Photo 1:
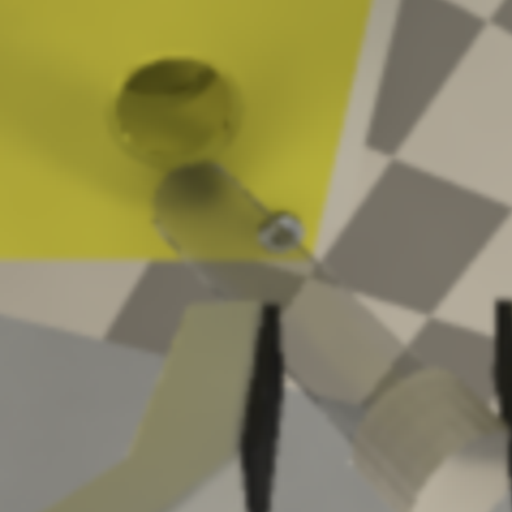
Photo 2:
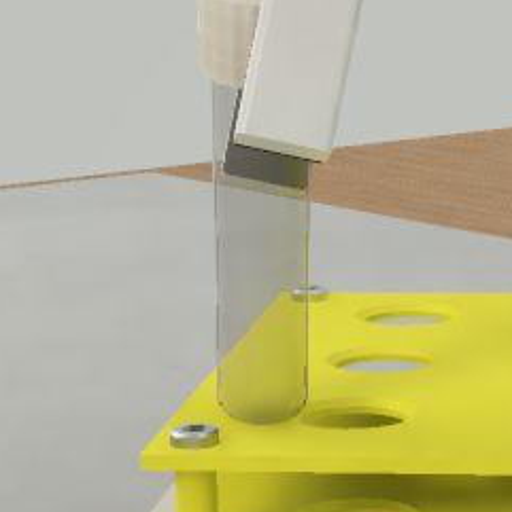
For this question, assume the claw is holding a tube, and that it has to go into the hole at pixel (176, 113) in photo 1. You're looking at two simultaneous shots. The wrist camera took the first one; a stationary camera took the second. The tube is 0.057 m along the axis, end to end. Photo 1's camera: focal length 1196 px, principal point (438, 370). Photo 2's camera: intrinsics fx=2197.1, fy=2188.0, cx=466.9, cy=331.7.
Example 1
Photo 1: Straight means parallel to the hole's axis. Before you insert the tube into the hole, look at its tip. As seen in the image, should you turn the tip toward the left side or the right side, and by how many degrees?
The right side, 19 degrees
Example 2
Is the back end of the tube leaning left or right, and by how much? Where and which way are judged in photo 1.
Right, 19°
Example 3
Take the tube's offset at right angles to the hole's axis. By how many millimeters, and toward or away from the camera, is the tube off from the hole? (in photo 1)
11.4 mm away from the camera.
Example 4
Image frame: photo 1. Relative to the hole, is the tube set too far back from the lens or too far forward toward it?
Too far back from the lens, 11.4 mm.
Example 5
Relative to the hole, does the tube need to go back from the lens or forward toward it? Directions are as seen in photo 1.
Forward toward the lens, 11.4 mm.
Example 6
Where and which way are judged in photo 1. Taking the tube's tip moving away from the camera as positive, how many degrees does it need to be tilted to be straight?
2°
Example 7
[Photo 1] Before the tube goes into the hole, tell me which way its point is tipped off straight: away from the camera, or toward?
Toward
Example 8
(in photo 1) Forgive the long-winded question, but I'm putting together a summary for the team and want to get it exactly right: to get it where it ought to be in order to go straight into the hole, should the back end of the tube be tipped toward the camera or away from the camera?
Toward
